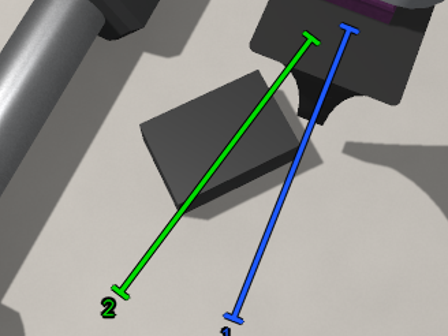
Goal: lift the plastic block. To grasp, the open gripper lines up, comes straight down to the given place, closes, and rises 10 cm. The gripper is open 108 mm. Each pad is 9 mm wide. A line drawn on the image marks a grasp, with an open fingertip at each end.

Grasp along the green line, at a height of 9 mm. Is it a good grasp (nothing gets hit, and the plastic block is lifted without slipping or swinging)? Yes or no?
Yes
